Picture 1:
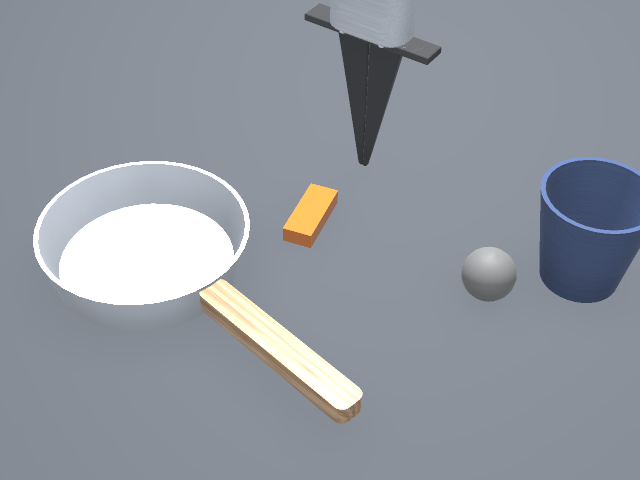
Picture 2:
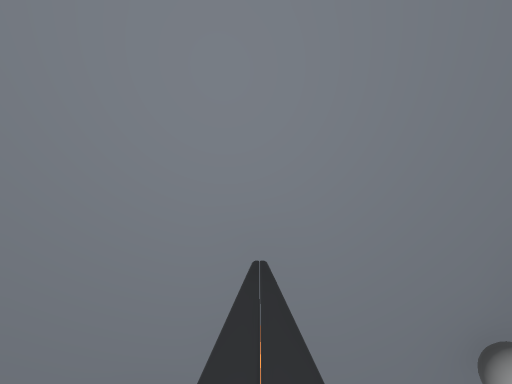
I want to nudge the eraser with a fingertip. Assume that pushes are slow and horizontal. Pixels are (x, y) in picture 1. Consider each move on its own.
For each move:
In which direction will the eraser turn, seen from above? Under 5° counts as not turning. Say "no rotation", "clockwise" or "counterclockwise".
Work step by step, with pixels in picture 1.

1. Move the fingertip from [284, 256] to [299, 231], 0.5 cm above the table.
Center of mass: [310, 215]
Looking along the push, its line passes 0.1 cm left of the center of mass.
That leaves almost no lever to turn it.
Answer: no rotation

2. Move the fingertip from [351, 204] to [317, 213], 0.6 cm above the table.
Center of mass: [310, 215]
The line of the push goes through the center of mass.
The fingertip meets that side 44° from head-on, so it slides along it, and the force ends up right of the center of mass.
That turns it counterclockwise.
Answer: counterclockwise
